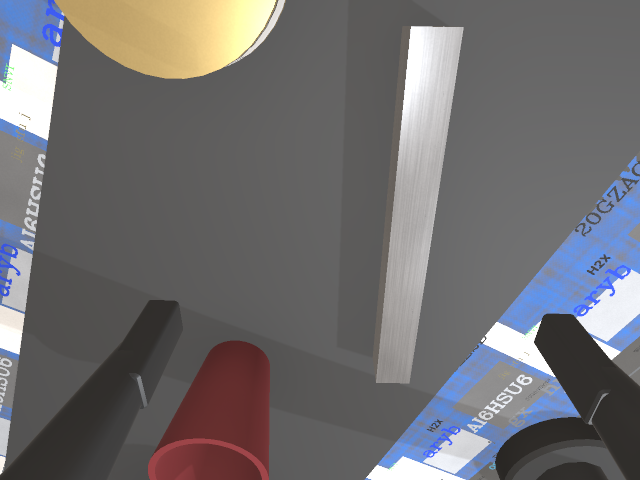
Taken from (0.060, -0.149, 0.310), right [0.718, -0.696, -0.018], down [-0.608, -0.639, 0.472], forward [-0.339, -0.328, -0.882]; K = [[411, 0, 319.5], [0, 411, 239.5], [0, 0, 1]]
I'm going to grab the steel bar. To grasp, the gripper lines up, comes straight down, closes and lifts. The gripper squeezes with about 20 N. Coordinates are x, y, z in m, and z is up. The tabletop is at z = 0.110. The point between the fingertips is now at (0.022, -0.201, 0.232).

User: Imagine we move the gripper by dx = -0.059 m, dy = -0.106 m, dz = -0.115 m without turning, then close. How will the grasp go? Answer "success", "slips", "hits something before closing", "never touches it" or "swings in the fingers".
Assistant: swings in the fingers

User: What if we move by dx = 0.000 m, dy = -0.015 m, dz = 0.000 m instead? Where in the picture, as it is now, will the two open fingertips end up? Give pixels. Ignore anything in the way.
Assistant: (229, 350) and (568, 361)

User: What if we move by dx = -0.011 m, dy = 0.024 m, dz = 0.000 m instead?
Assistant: (70, 280) and (441, 293)
